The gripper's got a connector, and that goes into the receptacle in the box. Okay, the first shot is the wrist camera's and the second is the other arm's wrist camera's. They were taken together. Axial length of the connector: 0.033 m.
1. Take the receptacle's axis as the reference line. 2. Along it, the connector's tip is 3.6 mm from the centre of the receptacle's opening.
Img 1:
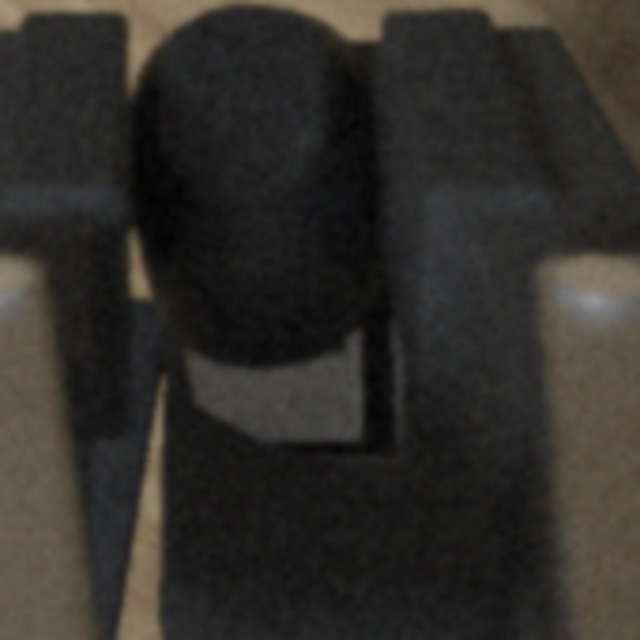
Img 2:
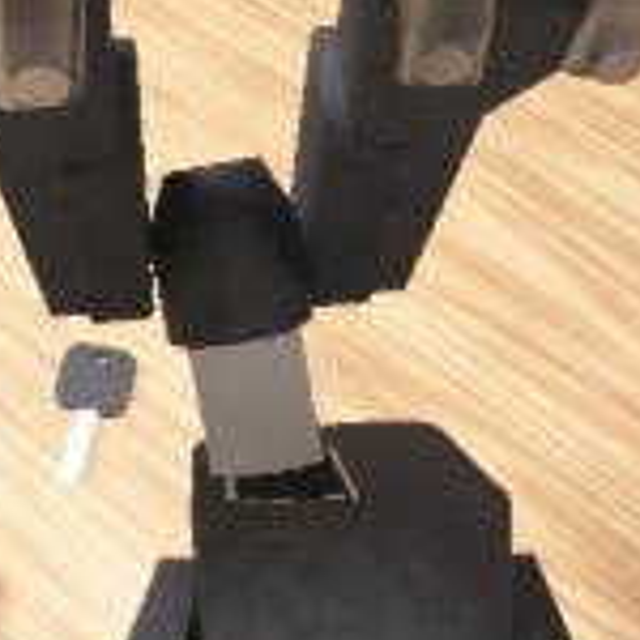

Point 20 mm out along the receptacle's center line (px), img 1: (326, 205)
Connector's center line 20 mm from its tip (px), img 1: (257, 193)
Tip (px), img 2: (262, 451)
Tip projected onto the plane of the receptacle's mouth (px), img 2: (264, 481)
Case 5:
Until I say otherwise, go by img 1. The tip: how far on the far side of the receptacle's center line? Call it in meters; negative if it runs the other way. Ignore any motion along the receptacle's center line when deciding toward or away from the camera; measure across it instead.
-0.001
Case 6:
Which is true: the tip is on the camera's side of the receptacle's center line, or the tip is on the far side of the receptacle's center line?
Camera's side
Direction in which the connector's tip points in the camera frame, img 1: [0.17, 0.55, 0.82]
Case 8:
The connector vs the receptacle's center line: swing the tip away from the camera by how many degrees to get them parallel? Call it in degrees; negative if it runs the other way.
-1.1
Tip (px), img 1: (278, 321)
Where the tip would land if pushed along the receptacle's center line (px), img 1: (276, 342)
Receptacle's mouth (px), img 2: (286, 477)
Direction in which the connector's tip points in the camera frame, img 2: [0.16, 0.96, 0.24]
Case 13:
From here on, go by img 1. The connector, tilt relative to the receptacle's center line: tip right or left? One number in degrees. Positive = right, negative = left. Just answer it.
+6.4
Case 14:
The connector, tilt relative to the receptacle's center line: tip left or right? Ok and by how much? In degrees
6.4° right
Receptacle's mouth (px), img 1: (310, 331)
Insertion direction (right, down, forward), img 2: [0.05, 0.97, 0.22]
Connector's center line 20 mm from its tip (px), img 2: (231, 279)
